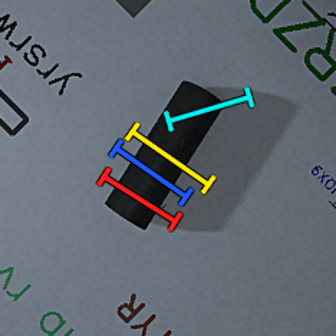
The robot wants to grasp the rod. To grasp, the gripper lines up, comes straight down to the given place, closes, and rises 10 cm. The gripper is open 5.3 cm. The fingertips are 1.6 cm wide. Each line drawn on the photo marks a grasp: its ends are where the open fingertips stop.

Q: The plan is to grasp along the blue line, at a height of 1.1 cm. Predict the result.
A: It's held firmly, and lifts cleanly.
